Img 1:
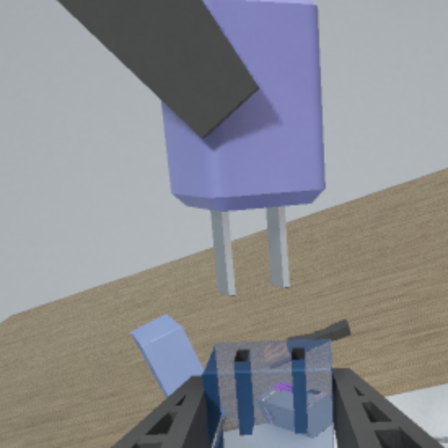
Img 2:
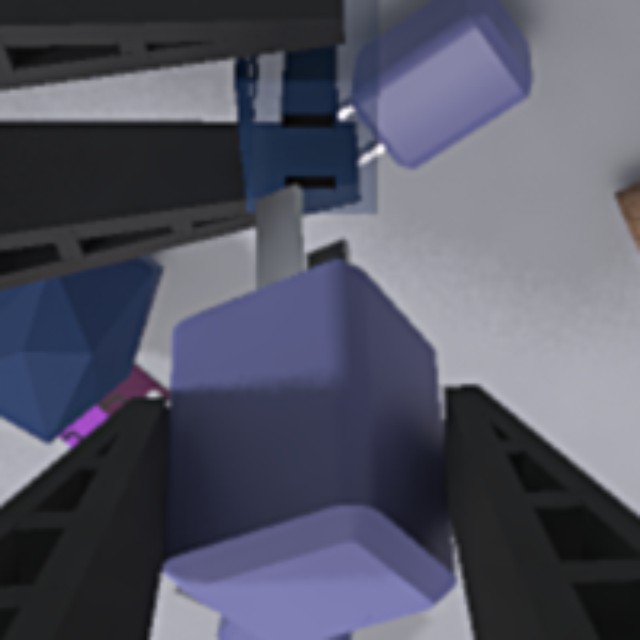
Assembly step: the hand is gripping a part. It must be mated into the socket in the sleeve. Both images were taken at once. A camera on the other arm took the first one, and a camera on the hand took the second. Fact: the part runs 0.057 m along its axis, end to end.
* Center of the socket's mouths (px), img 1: (269, 354)
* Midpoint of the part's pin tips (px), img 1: (254, 290)
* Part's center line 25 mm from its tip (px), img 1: (244, 170)
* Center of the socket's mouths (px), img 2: (309, 152)
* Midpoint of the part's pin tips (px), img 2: (303, 220)
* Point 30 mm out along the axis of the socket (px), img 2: (300, 321)
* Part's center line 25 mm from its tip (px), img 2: (307, 370)
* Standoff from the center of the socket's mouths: 15.0 mm
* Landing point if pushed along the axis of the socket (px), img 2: (307, 140)
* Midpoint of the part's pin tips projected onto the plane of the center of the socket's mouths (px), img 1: (258, 355)
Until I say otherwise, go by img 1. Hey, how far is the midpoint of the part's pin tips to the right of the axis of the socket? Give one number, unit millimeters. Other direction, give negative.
-2.6
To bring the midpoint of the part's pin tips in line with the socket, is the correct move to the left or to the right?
Right
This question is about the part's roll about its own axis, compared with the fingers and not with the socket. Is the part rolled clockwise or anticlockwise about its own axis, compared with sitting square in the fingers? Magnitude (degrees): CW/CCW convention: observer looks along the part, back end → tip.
29° anticlockwise
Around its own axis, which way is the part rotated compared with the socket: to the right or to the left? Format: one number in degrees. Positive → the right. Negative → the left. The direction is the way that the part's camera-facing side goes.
29
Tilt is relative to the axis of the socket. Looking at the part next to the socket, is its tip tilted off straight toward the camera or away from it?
Its tip is tilted off toward the camera.
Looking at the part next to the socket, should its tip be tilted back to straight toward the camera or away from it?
Its tip should be tilted back away from the camera.
